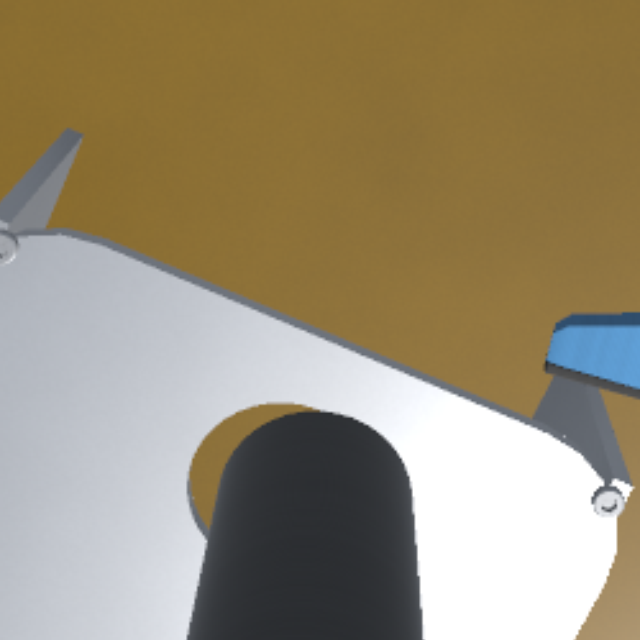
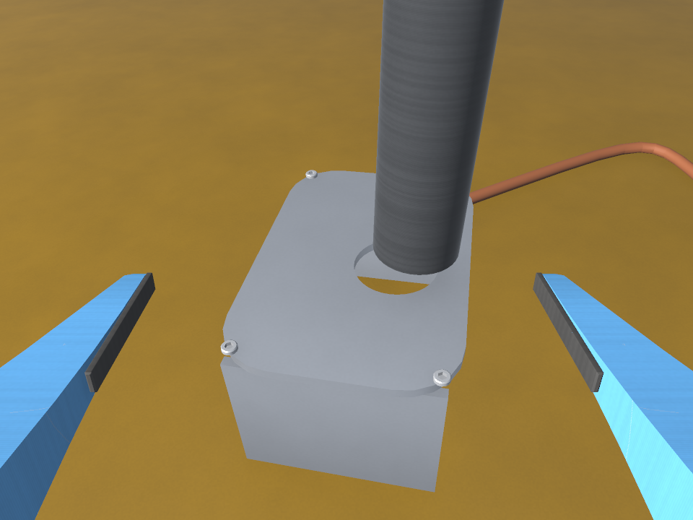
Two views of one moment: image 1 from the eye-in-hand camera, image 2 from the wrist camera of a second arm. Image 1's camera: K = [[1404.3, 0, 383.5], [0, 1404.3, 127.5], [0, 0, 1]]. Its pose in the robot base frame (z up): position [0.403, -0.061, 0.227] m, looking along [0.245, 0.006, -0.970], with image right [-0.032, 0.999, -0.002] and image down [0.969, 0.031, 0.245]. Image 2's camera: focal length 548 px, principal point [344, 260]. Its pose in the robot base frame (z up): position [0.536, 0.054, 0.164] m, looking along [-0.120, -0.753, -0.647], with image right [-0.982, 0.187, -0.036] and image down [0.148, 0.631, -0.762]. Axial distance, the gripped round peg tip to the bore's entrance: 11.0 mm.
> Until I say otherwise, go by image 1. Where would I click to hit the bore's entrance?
[282, 490]

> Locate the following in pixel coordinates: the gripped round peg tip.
[315, 501]

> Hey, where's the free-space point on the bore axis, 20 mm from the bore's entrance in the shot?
[270, 569]

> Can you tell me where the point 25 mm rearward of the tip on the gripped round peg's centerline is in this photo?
[308, 607]

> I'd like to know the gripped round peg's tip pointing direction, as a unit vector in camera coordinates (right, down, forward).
[-0.02, -0.21, 0.98]

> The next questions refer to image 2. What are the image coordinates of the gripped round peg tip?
[415, 246]

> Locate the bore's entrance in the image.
[395, 265]

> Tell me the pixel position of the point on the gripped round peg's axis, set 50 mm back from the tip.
[433, 82]

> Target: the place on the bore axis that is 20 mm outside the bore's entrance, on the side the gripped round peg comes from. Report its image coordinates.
[397, 213]

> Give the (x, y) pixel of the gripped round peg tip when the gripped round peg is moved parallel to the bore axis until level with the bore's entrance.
[414, 273]

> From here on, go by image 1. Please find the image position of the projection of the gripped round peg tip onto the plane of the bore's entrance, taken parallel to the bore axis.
[319, 461]

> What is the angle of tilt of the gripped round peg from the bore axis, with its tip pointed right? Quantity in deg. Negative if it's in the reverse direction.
-0.9

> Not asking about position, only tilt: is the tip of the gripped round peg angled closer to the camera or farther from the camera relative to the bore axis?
farther

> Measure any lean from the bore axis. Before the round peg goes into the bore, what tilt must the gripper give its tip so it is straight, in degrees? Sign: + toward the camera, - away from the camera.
+1.9°

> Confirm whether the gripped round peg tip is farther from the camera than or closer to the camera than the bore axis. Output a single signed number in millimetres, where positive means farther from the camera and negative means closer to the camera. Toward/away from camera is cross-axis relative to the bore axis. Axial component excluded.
-5.0

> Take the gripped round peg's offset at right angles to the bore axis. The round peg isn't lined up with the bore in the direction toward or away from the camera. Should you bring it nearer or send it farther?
Farther
